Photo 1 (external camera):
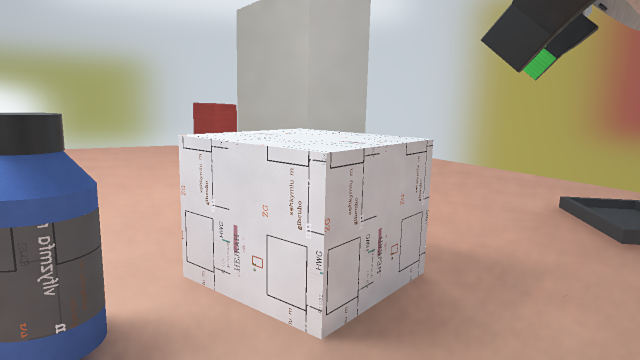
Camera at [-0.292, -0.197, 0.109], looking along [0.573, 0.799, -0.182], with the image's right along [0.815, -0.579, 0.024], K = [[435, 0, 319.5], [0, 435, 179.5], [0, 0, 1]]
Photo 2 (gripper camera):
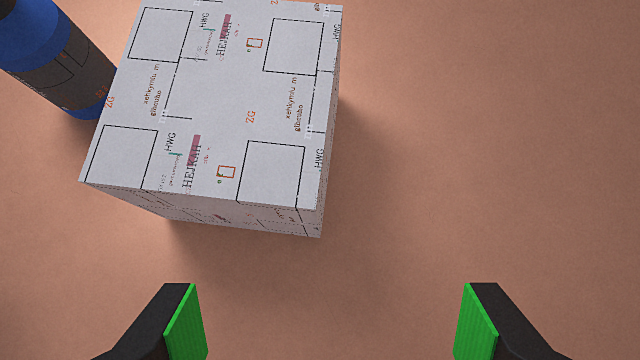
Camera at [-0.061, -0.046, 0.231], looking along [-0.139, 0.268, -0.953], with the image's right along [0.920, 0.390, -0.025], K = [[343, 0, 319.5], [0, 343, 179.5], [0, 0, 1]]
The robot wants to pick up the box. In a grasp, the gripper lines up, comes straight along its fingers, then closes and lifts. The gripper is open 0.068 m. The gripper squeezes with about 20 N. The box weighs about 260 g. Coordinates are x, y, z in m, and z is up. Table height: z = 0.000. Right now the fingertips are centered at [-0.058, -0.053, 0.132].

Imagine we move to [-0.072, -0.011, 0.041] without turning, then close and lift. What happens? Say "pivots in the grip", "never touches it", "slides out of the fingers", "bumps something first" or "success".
bumps something first

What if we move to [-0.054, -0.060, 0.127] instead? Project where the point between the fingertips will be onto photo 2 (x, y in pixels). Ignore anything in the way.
[335, 346]

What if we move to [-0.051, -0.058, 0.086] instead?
[340, 329]

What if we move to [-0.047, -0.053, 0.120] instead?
[364, 331]

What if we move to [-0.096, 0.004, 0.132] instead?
[288, 96]

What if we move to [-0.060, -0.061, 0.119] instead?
[315, 337]

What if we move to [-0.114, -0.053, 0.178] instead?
[10, 198]

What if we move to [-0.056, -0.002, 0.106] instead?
[386, 182]

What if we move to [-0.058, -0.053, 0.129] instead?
[329, 318]
